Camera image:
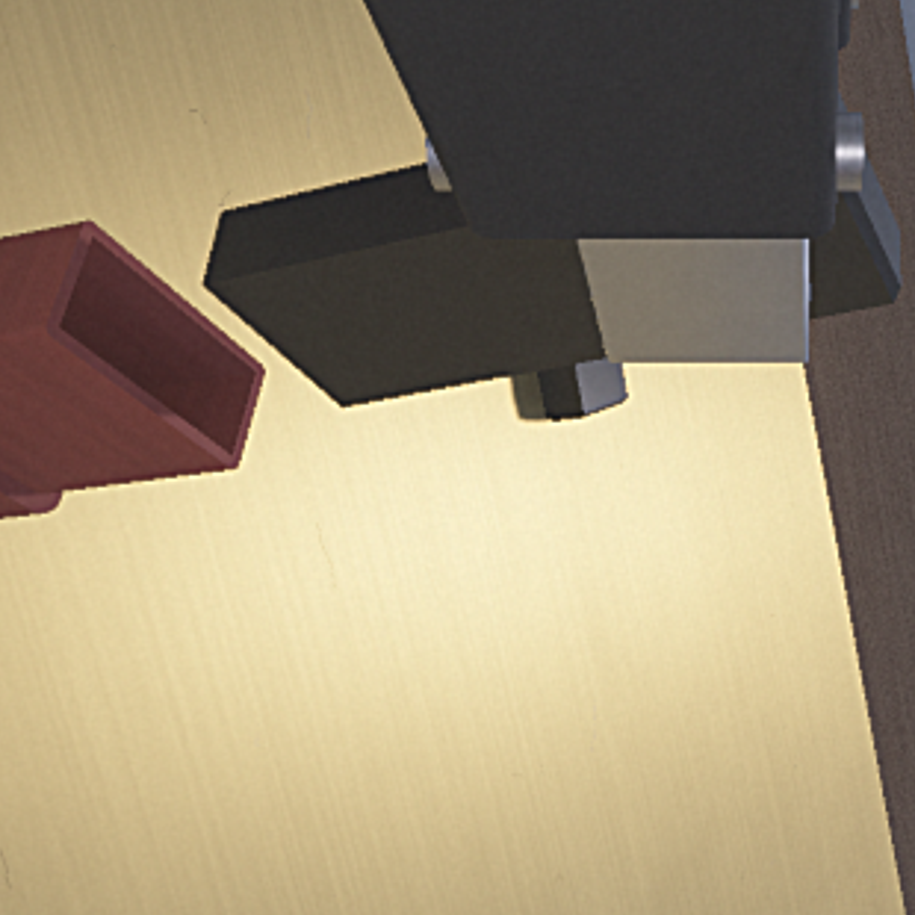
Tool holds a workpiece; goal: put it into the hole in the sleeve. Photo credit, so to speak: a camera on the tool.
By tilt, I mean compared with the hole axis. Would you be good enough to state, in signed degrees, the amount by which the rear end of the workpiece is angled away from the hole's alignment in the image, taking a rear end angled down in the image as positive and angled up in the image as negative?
-2°
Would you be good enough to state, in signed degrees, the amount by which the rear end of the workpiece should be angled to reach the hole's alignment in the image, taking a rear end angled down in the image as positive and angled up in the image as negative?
+2°
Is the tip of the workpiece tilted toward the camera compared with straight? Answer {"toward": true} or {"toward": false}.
{"toward": true}
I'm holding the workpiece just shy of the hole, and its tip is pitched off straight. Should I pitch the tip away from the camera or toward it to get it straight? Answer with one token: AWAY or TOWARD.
AWAY
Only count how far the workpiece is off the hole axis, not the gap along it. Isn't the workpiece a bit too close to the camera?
No
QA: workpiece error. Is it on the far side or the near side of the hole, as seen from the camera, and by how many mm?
Far side, 7.4 mm
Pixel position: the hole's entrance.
[166, 351]
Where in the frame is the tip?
[275, 316]
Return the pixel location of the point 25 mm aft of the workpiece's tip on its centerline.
[503, 268]
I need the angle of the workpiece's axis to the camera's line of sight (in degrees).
56
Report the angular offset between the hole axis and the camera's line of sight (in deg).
49
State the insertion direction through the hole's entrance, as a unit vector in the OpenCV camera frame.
[-0.95, 0.11, 0.30]
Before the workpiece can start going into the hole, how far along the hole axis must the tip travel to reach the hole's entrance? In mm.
7.3 mm
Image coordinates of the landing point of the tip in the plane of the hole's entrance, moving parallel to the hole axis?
[214, 326]
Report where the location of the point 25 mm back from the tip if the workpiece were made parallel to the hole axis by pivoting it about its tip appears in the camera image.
[500, 279]
